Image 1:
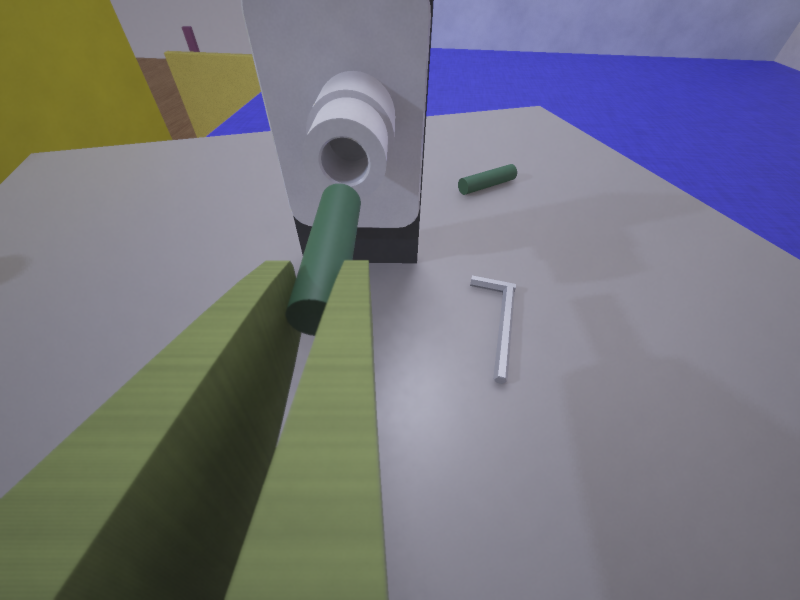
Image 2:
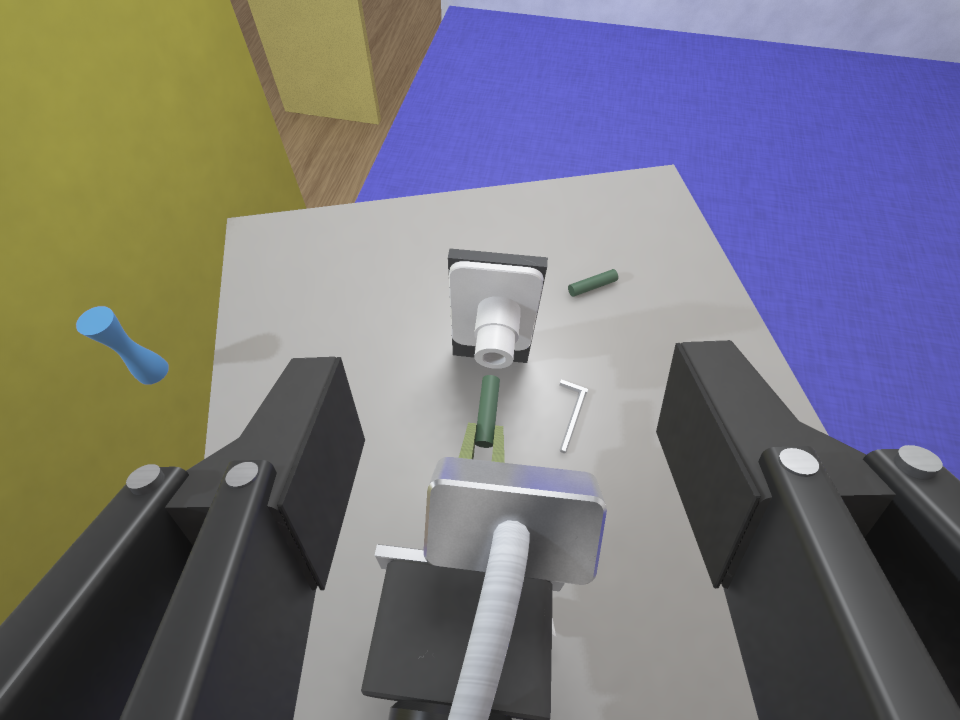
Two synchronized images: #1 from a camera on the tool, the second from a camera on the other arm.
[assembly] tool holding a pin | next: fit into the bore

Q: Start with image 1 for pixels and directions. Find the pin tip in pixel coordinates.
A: (341,201)
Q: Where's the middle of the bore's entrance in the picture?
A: (344,162)
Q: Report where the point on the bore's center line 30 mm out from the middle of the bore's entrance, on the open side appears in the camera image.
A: (329,223)
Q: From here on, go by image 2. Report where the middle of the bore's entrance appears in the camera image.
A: (493,358)
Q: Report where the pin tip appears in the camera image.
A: (491,379)
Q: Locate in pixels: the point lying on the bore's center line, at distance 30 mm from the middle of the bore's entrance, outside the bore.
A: (488,403)
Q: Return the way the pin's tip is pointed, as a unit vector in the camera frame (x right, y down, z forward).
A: [0.12, -0.86, 0.49]
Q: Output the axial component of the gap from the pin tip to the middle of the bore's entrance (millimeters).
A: 11
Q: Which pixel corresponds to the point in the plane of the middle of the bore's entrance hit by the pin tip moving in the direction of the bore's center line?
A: (492,363)
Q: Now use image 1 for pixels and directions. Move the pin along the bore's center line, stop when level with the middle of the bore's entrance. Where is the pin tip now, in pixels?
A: (345,181)
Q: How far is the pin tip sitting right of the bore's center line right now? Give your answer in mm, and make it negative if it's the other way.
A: 2
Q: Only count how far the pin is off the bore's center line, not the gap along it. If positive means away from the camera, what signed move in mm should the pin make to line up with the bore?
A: -5 mm
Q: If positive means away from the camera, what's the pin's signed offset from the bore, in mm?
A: +5 mm
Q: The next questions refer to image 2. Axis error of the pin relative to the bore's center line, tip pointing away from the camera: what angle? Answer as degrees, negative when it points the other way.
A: 0.0
